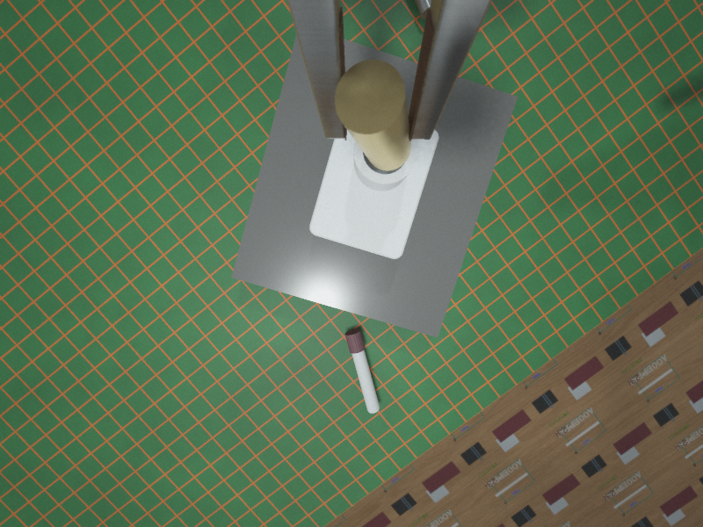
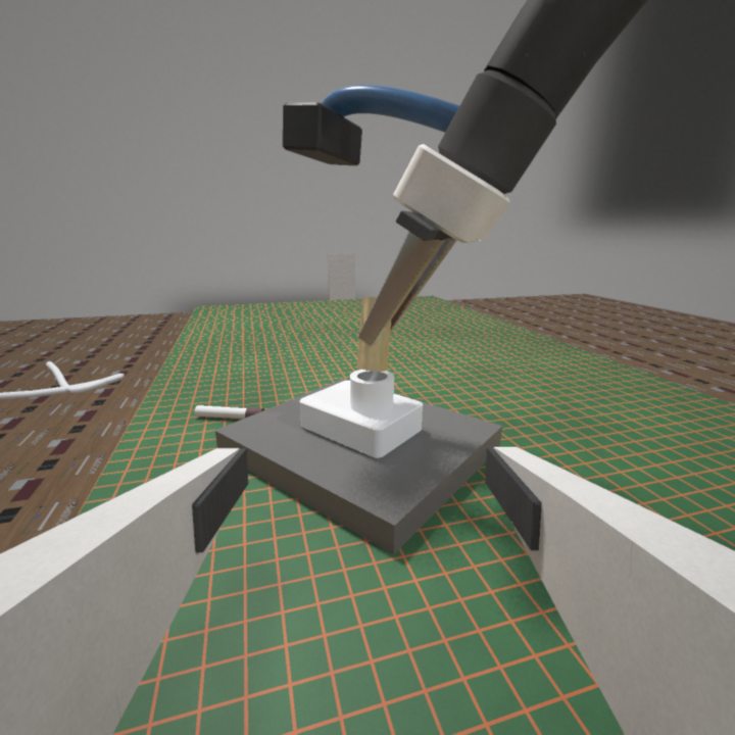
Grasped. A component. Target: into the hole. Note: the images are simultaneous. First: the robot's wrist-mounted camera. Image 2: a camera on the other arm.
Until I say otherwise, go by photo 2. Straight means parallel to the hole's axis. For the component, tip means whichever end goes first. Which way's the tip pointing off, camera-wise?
Toward the camera.
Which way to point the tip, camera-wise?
Away from the camera.
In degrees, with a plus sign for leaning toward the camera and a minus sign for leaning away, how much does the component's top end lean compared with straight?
-11.8°
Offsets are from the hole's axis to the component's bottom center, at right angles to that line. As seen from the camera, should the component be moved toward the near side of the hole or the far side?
far
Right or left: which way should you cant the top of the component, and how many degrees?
Left, 4.3 degrees
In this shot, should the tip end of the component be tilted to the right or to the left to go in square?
It should be tilted to the right.
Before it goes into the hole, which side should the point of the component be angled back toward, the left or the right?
It should be angled back toward the right.
